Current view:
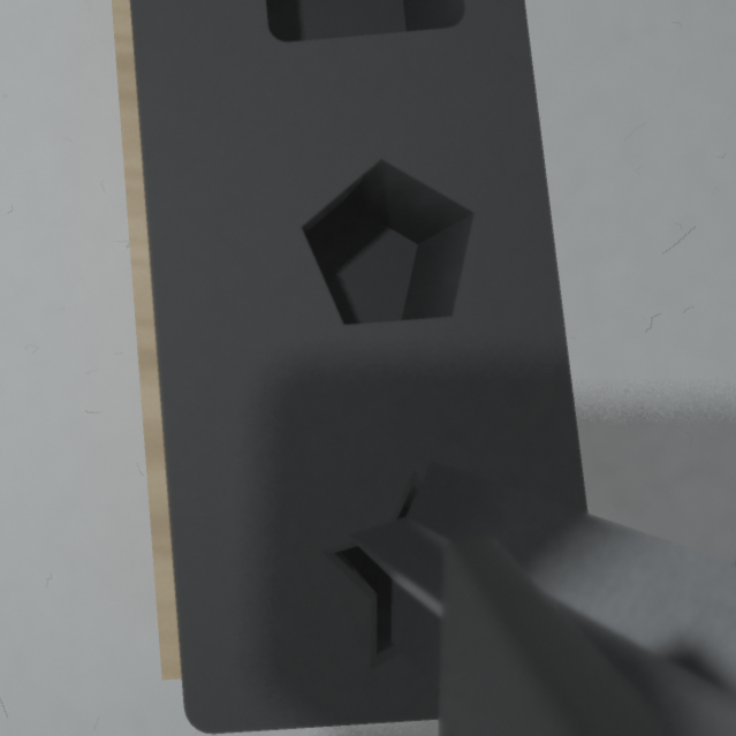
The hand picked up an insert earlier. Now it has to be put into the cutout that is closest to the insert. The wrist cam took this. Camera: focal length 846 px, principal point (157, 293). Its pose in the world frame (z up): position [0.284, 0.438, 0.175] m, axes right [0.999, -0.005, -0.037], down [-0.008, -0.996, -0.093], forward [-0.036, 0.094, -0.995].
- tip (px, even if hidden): (435, 555)
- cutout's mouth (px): (424, 577)
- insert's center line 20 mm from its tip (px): (519, 606)
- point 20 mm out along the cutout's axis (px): (475, 620)
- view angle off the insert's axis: 25°
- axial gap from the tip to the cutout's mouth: 13.2 mm
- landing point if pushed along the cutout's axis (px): (407, 533)
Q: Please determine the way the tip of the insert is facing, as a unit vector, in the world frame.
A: [-0.11, 0.03, -0.99]
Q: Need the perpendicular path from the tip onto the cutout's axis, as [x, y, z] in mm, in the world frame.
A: [2.1, -5.6, 0.0]
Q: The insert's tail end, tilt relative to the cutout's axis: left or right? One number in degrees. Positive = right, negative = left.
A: 6
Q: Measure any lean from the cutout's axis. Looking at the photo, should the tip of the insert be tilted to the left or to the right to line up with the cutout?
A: To the right.
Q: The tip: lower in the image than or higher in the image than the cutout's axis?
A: higher
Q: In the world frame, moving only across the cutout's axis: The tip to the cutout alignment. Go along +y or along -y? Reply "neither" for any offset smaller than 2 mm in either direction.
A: -y
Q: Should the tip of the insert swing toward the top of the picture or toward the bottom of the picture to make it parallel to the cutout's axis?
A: down
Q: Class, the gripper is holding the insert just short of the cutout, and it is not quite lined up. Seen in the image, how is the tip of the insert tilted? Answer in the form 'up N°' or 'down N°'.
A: up 2°
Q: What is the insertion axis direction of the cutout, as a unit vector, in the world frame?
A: [0.00, 0.00, -1.00]
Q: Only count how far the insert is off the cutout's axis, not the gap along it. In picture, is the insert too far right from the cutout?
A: No
